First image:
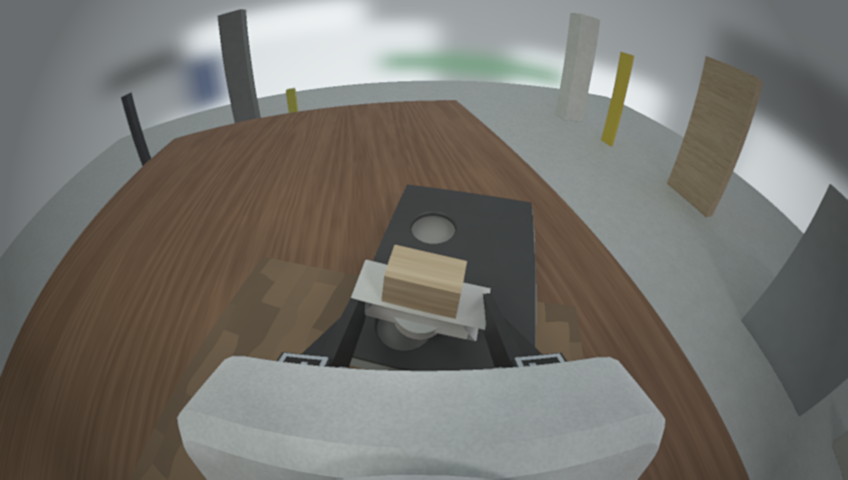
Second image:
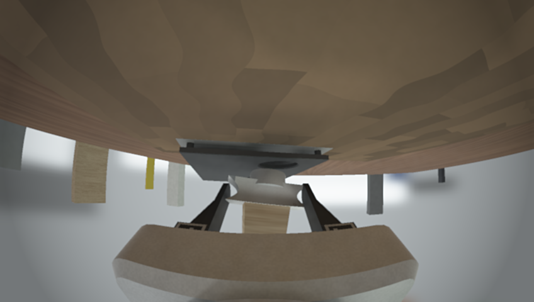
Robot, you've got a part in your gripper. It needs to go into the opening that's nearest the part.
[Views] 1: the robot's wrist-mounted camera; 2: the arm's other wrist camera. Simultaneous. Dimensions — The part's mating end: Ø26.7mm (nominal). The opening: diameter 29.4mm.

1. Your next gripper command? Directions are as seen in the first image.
Tilt the part's back end 4° left and 9° to the far side, pivoting on its tip. Shift the part 7.7 mm left and 1.2 mm to the near side. Then push it straight in.
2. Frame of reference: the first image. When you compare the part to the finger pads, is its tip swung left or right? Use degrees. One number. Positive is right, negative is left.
-4
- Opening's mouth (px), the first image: (404, 323)
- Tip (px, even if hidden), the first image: (419, 314)
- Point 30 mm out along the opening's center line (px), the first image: (400, 290)
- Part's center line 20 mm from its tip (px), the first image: (421, 298)
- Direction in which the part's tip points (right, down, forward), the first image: [-0.07, 0.59, 0.81]
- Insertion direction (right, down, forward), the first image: [0.00, 0.70, 0.72]
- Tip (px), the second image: (268, 174)
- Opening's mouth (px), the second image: (278, 165)
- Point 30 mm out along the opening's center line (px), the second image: (278, 205)
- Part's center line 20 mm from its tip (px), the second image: (266, 200)
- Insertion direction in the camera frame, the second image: [0.00, -0.96, 0.27]
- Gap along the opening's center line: 6.0 mm
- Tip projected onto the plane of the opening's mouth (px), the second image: (268, 166)
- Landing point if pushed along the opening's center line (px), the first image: (419, 320)
